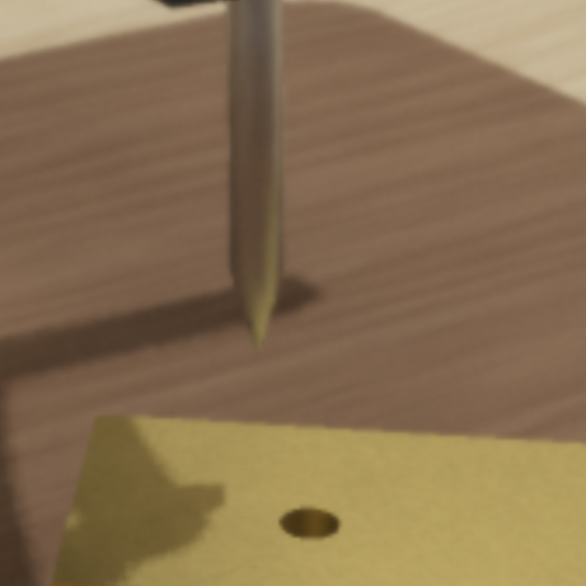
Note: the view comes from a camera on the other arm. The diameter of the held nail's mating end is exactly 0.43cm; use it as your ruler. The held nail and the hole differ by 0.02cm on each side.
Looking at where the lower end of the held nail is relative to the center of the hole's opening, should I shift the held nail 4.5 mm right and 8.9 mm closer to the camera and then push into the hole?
Not yet. Swing the held nail's top 3 degrees right and 5 degrees closer to the camera, pivoting on its tip. Then make that move, and slide it straight in.
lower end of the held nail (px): (257, 346)
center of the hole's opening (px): (310, 523)
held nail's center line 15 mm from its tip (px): (255, 161)
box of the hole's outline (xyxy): [279, 507, 340, 539]
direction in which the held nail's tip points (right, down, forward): [0.01, 0.97, 0.26]
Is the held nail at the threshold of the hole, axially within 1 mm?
no
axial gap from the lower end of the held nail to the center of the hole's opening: 10.1 mm
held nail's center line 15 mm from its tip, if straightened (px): (264, 167)
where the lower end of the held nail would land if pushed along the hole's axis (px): (253, 462)
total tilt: 5 degrees
